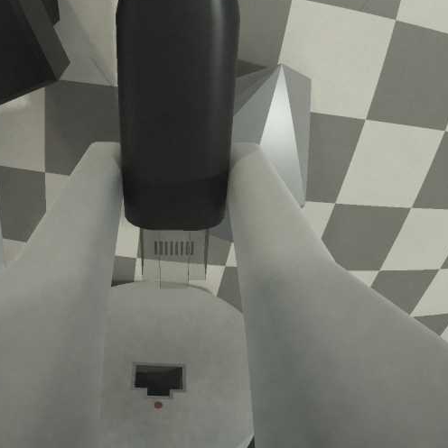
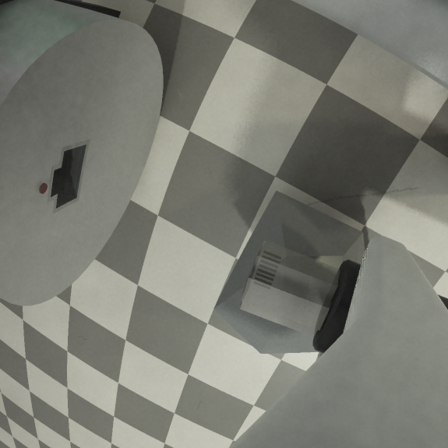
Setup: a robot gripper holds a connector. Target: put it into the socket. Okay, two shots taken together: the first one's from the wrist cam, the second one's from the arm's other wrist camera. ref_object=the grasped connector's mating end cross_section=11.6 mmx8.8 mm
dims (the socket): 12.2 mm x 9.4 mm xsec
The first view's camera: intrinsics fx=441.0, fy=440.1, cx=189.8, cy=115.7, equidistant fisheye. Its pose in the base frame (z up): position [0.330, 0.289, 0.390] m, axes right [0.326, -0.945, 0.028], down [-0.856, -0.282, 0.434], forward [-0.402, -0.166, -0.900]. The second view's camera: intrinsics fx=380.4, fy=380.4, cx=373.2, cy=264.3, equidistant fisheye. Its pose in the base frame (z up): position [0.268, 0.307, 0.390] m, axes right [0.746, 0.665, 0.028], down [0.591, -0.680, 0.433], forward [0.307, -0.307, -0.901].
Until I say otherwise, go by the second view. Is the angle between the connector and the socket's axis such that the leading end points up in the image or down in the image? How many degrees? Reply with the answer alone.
3° down

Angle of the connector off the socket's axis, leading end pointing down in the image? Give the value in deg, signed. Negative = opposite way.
3

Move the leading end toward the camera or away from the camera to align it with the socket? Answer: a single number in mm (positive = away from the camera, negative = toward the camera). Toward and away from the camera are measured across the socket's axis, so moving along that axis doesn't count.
1
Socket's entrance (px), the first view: (158, 377)
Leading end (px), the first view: (174, 268)
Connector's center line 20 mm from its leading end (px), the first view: (175, 182)
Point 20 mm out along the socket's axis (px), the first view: (162, 334)
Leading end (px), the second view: (251, 274)
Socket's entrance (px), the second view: (70, 175)
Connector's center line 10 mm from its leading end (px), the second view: (302, 293)
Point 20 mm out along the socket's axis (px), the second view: (146, 214)
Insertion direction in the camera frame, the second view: [-0.88, -0.41, -0.22]
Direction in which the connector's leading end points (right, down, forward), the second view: [-0.91, -0.36, -0.20]
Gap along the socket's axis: 43 mm
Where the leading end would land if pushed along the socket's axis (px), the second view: (65, 182)
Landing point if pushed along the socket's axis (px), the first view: (163, 381)

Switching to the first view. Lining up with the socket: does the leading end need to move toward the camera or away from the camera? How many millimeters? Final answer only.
1 mm away

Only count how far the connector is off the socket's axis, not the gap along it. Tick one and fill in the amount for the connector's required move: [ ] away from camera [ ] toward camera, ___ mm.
Away from camera, 1 mm
